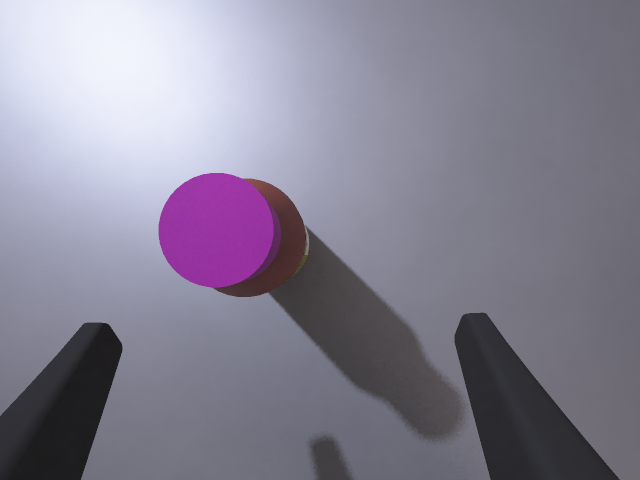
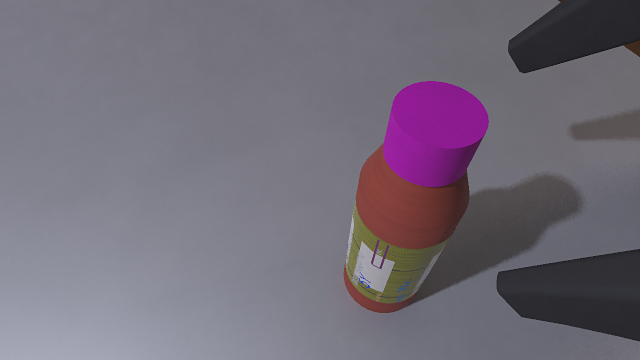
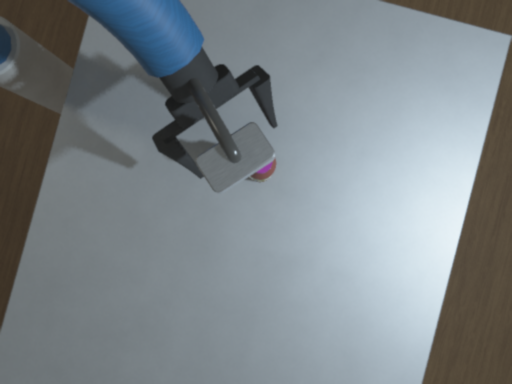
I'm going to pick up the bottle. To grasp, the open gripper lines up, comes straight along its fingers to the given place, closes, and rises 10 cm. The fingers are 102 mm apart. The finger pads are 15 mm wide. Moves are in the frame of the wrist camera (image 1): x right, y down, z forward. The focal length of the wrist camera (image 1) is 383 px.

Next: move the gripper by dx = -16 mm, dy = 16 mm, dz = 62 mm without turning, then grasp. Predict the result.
The fingers miss it, and close on air.

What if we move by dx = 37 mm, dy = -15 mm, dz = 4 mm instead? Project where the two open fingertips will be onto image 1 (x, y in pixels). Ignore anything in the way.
[243, 281] and [572, 273]

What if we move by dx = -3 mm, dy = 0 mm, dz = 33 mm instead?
[153, 313] and [419, 306]

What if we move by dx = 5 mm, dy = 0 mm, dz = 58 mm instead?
[195, 302] and [421, 297]

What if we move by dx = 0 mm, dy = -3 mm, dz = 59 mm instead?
[186, 296] and [410, 290]

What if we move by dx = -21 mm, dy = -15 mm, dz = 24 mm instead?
[93, 275] and [376, 268]

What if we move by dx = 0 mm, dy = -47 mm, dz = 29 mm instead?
[157, 189] and [429, 183]

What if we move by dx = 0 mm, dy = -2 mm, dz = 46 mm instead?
[174, 302] and [418, 296]
